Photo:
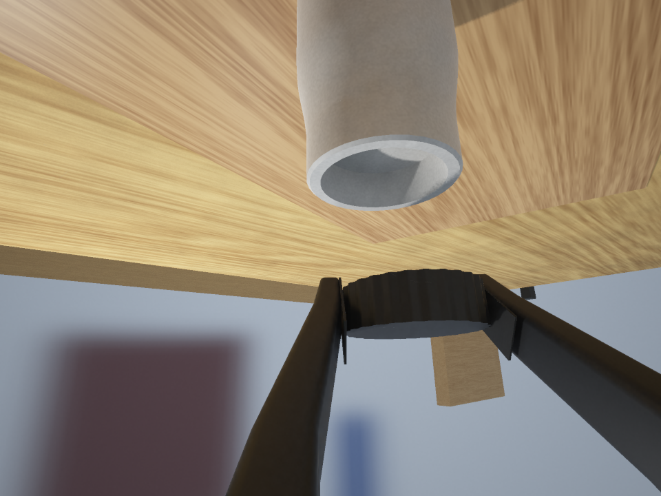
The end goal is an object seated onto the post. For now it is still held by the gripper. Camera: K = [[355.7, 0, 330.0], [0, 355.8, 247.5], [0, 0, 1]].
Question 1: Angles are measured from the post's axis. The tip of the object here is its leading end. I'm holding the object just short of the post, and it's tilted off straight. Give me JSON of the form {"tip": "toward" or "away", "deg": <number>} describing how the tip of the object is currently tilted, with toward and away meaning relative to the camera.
{"tip": "away", "deg": 3}
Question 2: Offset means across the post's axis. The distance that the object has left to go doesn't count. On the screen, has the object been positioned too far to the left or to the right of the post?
It has been positioned too far to the right.
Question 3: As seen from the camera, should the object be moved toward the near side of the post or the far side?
near
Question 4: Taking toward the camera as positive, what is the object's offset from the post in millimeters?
-38 mm
